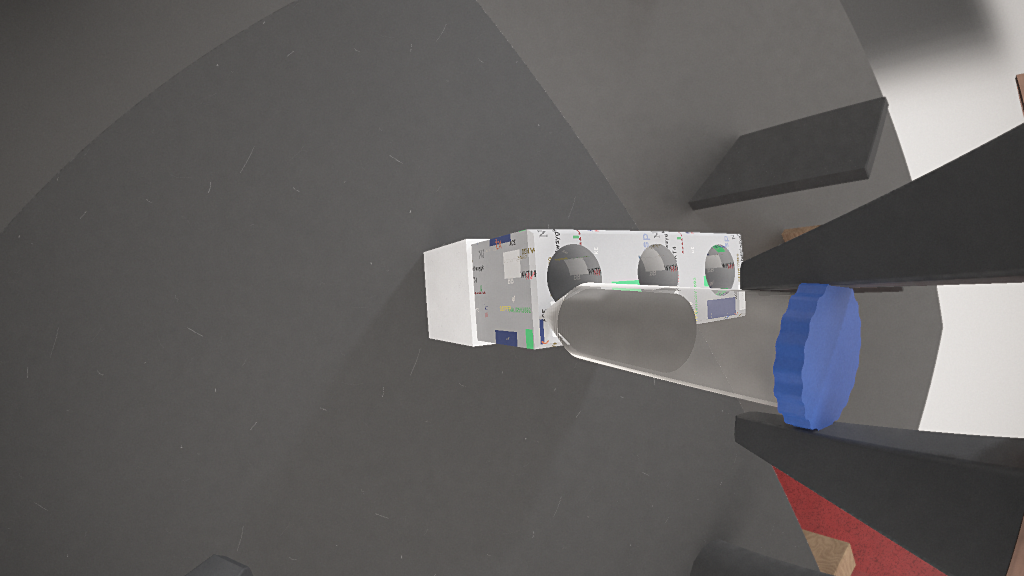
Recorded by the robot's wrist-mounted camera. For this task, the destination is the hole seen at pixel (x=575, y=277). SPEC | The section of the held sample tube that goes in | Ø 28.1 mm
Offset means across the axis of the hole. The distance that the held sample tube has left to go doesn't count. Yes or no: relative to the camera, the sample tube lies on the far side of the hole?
No
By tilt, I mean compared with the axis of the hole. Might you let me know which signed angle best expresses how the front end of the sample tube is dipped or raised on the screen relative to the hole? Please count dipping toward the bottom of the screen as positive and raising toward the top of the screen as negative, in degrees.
-3.9°
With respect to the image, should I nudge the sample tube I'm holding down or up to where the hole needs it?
up
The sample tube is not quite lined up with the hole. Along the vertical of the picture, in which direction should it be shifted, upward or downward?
Upward
